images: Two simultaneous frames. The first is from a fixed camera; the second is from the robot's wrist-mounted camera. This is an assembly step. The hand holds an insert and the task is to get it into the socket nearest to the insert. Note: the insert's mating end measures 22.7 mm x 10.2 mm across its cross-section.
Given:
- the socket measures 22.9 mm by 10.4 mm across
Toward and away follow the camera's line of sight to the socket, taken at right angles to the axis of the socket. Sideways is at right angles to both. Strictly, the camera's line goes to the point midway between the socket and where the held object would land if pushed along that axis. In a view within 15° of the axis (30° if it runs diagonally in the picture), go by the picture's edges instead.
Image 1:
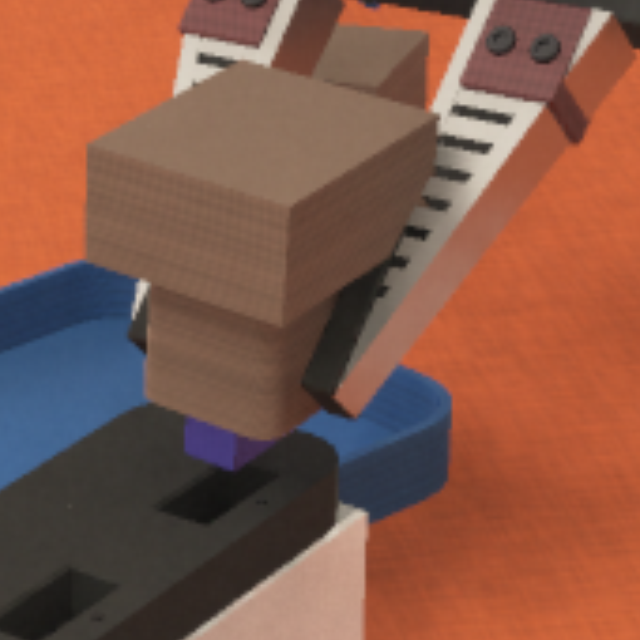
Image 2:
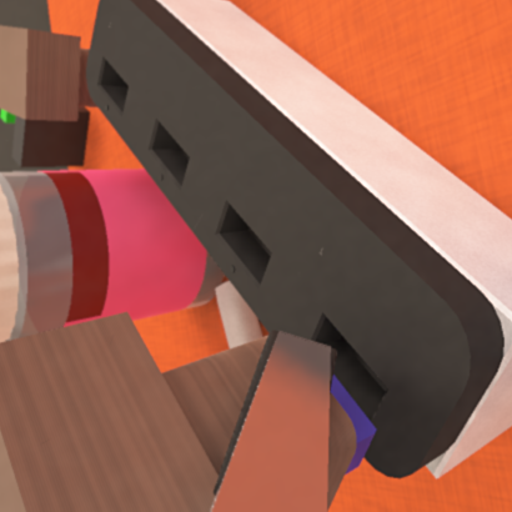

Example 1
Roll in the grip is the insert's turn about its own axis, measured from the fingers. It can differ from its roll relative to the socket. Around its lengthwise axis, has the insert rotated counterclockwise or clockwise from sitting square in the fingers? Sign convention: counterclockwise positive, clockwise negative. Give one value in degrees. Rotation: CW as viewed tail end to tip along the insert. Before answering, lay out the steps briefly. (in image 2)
Across its tip, its midline runs from (310, 367) to (369, 445)
Square in the fingers, that would run from (310, 367) to (369, 445)
So it's rolled about 0°
Answer: 0
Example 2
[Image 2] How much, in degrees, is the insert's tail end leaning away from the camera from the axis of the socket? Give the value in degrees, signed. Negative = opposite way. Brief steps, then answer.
If it were straight, the insert would be seen about 53° from end-on
It's seen about 57° from end-on
Its tail end leans 57 - 53 = 4° away from the camera, so its tip points towards the camera
Answer: 4
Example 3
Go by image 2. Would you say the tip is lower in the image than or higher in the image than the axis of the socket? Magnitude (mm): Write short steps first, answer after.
Tip at (338, 404), socket at (344, 368)
Gap along the axis ≈ 7.0 mm
Pushed straight in, it lands at (362, 393)
Its miss has a component of 30.4 px down in the image
Scale that way ≈ 4.71 px/mm
Offset = 30.4 / 4.71 = 6.5 mm
Answer: 6.5 mm lower
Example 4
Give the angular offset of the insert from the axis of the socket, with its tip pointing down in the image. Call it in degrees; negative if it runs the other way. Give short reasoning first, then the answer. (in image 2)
Tip at (338, 404)
30 mm back along its center line: (199, 471)
If it were straight, that would be at (203, 466)
The difference has a component of 3.8 px down in the image
At about 6.28 px/mm, that's 3.8 / 6.28 = 0.6 mm
Its tail end leans asin(0.6 / 30) = 1° that way, so its tip points up in the image
Answer: -1
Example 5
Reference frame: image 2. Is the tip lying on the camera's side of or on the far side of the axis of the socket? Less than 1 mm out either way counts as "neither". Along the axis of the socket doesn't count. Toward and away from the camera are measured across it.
Camera's side
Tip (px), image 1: (246, 438)
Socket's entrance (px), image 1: (219, 488)
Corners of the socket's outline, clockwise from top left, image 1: (155, 507), (232, 455), (281, 470), (206, 523)
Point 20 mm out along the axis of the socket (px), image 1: (219, 383)
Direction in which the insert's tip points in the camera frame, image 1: [0.03, 0.80, 0.59]
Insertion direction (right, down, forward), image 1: [0.07, 0.83, 0.55]
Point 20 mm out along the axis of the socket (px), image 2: (268, 398)
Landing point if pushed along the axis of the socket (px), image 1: (246, 474)
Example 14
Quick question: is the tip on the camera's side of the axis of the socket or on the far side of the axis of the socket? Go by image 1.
Far side
